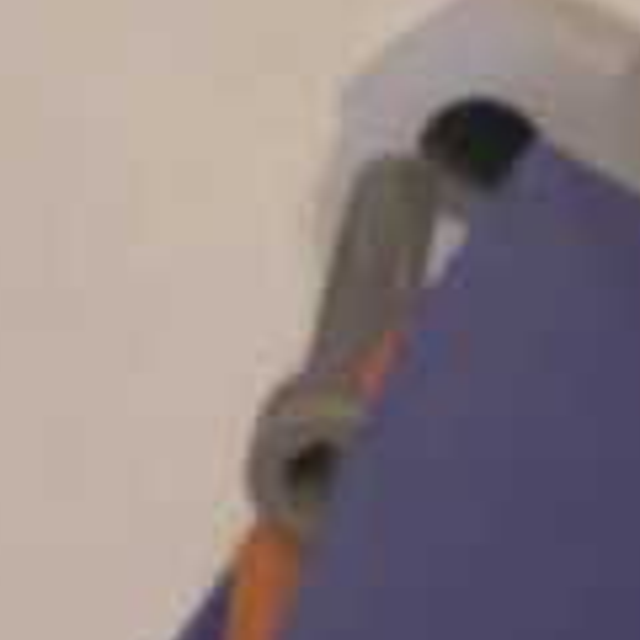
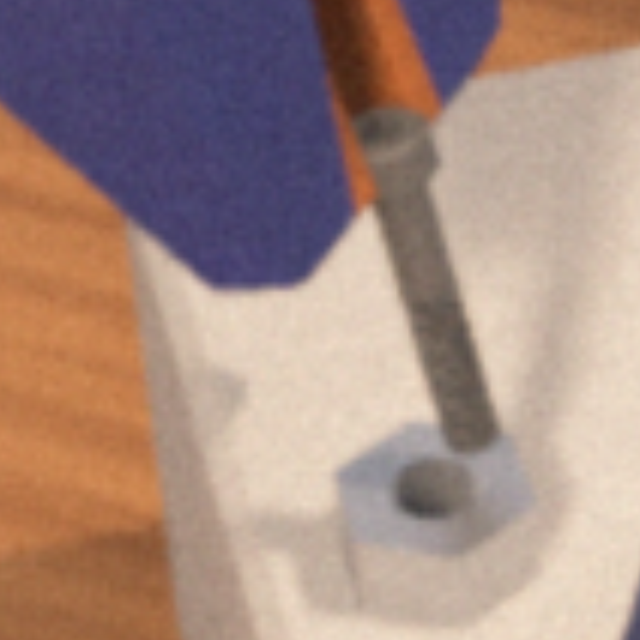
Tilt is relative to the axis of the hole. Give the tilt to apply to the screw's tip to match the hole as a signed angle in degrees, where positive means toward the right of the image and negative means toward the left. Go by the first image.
+10°
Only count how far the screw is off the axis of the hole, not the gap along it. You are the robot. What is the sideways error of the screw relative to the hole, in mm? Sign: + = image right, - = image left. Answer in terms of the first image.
-2.2 mm
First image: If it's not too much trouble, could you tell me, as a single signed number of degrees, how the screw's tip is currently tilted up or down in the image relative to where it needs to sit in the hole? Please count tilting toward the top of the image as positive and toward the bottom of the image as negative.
+7°
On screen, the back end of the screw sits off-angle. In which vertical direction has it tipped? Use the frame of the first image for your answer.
Down
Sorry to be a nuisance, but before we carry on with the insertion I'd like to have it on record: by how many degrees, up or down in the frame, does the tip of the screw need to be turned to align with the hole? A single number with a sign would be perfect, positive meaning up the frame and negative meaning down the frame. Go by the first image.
-7°
